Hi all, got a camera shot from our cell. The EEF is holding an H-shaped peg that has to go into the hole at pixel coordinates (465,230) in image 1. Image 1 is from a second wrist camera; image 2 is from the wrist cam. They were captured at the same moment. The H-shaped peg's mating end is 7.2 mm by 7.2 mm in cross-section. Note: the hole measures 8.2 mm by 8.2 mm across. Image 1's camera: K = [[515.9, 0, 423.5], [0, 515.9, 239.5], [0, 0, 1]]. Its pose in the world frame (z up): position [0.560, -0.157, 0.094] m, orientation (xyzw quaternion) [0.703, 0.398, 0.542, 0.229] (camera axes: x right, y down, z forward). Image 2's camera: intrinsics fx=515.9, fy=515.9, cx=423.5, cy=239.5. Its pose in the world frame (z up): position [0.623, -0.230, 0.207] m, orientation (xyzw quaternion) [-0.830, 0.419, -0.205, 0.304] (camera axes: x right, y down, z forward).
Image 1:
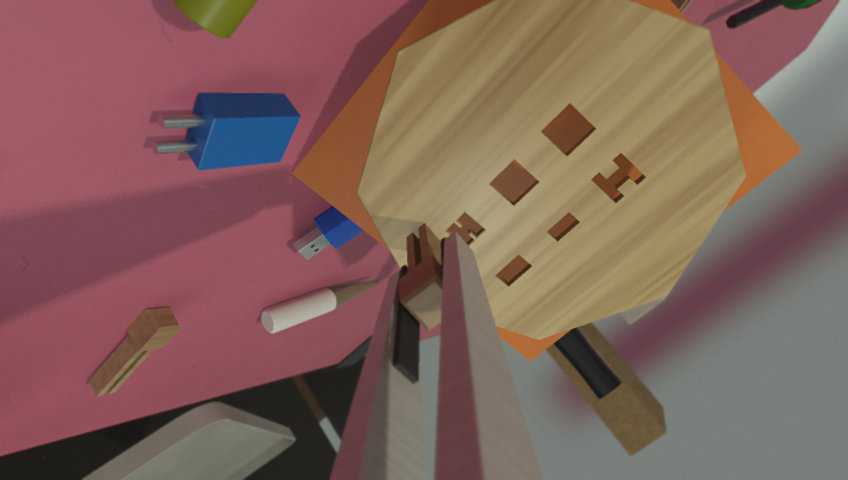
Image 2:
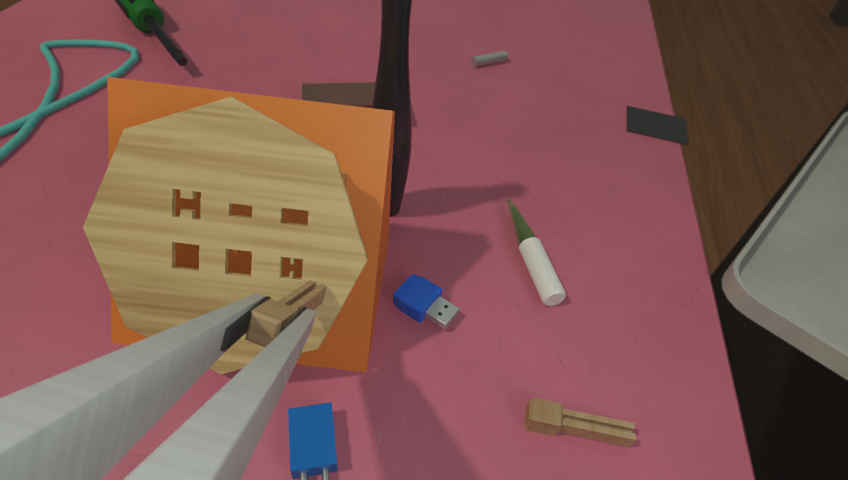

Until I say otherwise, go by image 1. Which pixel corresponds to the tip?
[423, 238]
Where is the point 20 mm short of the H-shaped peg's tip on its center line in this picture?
[426, 264]
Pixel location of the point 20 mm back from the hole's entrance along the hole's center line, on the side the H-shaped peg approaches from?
[465, 263]
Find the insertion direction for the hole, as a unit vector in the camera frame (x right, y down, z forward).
[0.07, -0.44, 0.89]
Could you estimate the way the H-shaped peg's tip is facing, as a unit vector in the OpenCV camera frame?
[-0.05, -0.34, 0.94]
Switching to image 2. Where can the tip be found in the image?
[316, 291]
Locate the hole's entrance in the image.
[291, 268]
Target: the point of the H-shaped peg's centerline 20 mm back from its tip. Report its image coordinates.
[294, 307]
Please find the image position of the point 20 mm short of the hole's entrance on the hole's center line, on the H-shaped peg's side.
[275, 284]
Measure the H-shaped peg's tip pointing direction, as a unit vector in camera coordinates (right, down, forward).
[0.18, -0.18, 0.97]
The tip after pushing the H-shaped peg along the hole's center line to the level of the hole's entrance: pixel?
[316, 291]
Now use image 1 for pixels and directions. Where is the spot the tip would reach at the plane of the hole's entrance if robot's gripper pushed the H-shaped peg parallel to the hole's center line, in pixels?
[423, 237]
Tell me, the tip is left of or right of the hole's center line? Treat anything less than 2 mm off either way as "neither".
Left
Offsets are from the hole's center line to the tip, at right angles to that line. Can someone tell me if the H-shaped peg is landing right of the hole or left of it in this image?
It's landing left of it.
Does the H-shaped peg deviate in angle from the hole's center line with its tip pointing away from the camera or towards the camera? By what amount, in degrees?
7° away
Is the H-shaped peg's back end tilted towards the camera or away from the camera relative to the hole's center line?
Towards
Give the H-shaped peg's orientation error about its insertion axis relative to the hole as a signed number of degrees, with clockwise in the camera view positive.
10°
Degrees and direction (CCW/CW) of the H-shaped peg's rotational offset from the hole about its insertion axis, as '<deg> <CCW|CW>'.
10 CW
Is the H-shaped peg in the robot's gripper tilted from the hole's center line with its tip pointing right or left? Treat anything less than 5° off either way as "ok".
Left
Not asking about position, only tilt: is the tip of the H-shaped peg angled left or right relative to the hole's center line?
Left
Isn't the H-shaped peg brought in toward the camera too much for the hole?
No
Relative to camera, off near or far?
Far
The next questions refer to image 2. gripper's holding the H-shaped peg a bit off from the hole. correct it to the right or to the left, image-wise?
to the left
